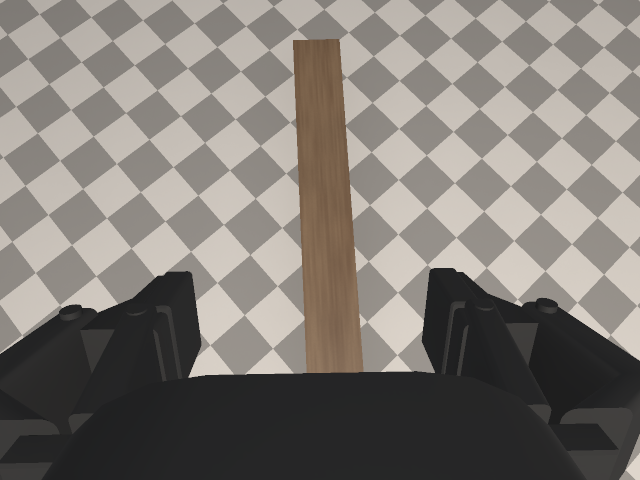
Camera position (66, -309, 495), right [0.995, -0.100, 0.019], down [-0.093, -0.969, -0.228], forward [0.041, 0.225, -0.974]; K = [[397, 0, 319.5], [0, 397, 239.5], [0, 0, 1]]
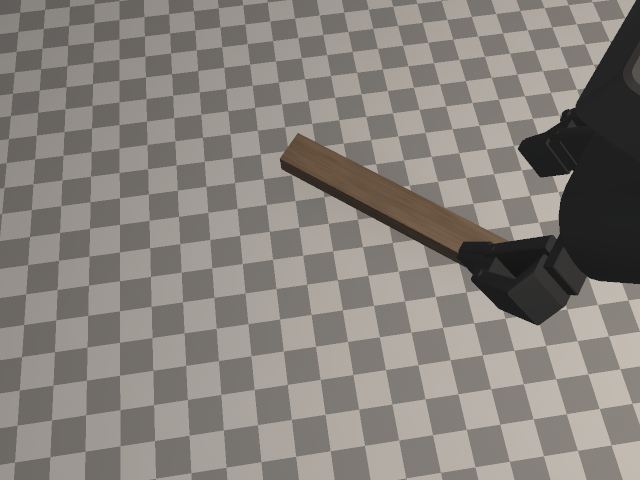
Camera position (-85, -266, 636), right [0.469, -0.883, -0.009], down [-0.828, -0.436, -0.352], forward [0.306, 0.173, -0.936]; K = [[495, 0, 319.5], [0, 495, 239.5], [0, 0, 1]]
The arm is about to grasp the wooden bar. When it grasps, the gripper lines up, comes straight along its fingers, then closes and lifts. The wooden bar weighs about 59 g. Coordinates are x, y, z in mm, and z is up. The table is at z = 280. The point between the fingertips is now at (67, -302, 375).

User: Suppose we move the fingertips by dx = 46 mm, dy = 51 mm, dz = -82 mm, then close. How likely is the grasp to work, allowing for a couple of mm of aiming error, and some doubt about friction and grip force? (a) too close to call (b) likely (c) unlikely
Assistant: c
